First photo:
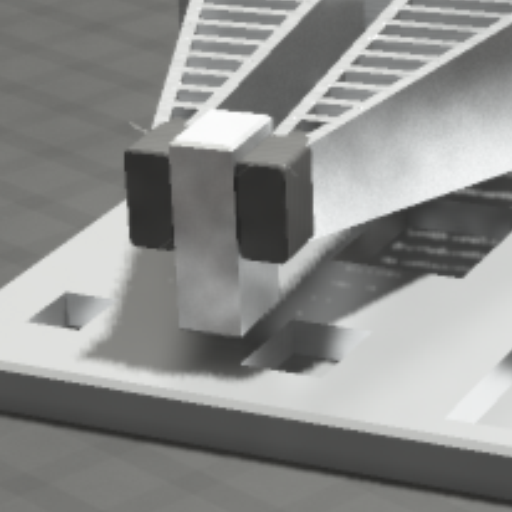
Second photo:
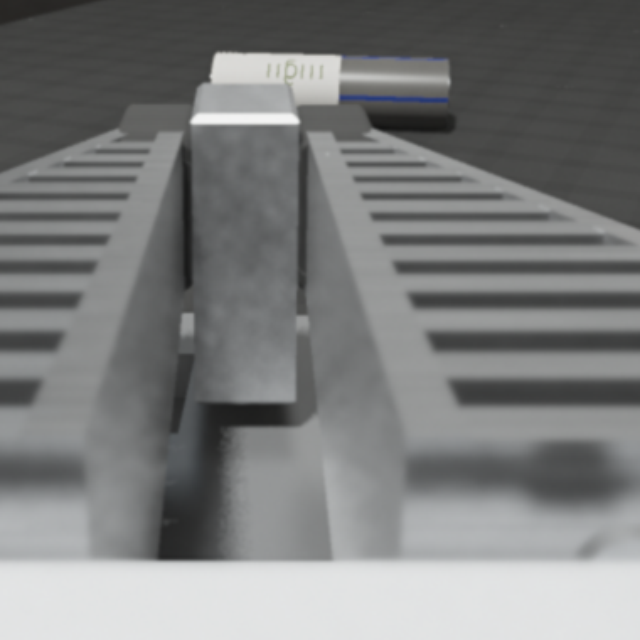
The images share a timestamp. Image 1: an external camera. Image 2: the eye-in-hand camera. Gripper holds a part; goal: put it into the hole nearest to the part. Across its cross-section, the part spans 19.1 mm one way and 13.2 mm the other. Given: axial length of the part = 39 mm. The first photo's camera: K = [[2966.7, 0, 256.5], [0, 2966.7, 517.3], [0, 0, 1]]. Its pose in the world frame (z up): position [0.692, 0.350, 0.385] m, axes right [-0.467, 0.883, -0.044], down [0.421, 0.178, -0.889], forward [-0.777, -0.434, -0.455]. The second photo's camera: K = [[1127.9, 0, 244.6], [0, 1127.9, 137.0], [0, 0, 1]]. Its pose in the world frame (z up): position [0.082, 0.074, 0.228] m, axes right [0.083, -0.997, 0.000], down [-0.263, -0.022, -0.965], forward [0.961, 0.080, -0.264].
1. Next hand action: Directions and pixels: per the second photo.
Roll the part 3° clockwise, as seen from its rear end. Shift the part 16.7 mm left and 3.0 mm to the far side. Then slide it straight in.

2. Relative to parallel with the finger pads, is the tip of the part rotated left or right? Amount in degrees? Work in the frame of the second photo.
0°
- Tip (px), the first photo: (230, 317)
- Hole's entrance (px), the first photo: (306, 348)
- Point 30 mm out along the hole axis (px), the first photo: (300, 203)
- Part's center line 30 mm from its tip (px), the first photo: (222, 173)
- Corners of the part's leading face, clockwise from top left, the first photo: (185, 330), (221, 297), (274, 304), (239, 338)
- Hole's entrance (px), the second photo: (126, 389)
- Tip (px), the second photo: (245, 373)
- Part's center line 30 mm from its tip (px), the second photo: (245, 167)
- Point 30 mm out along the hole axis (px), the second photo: (120, 187)
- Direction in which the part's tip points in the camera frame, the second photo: [0.00, 0.96, 0.26]
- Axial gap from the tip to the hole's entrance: 3.5 mm
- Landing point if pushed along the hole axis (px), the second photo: (245, 396)
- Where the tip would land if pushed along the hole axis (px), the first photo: (231, 333)

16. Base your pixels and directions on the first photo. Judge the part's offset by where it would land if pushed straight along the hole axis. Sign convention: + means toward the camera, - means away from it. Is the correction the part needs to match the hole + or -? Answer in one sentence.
The correction is +.

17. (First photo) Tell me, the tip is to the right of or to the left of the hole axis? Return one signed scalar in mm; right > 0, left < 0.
-14.6

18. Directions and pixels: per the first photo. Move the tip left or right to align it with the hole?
Right
